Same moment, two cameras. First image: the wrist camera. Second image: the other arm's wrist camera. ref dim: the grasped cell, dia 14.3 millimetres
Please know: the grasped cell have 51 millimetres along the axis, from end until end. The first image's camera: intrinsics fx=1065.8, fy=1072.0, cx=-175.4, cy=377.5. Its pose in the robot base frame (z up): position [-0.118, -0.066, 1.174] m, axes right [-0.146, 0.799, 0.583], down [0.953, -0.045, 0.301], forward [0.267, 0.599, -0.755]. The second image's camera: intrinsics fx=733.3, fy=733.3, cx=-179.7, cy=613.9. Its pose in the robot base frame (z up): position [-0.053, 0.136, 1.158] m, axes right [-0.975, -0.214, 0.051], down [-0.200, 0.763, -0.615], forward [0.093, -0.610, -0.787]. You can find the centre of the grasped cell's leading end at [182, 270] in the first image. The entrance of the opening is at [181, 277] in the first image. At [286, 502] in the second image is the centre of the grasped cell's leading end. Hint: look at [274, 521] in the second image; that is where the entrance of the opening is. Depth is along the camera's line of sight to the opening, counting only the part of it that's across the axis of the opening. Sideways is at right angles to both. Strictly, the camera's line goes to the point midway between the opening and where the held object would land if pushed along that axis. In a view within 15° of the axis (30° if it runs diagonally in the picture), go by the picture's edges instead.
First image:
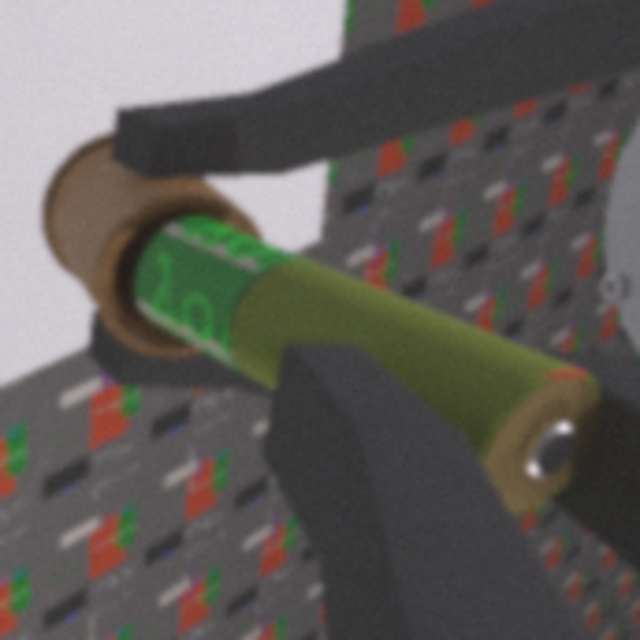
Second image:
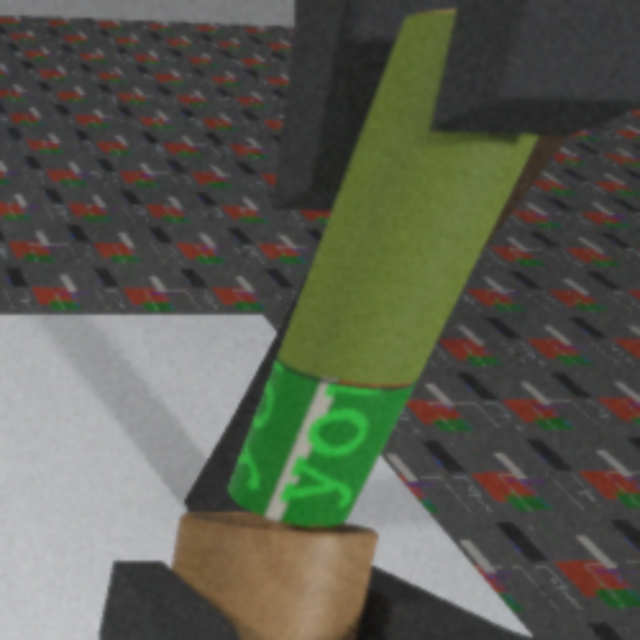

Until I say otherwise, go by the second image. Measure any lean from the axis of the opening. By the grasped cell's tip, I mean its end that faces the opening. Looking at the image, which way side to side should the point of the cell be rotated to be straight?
Right
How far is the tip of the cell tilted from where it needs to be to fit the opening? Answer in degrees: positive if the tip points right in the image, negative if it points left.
-10.2°
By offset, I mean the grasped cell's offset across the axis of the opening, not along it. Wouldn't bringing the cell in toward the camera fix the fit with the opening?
Yes
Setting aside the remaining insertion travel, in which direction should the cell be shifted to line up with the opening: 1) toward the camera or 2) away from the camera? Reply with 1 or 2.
1
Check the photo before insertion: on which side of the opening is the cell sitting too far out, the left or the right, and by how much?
The right, 0.9 mm
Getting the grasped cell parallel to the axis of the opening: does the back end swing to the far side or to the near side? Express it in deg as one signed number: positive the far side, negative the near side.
19.1
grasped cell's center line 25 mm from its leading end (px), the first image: [328, 342]
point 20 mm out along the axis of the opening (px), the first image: [231, 331]
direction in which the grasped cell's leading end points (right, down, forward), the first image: [-0.34, -0.39, 0.85]
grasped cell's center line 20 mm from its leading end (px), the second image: [353, 347]
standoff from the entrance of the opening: 2.5 mm
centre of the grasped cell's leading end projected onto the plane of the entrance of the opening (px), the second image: [282, 521]
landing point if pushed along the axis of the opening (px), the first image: [176, 265]
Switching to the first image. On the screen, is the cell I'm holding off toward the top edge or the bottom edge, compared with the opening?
top
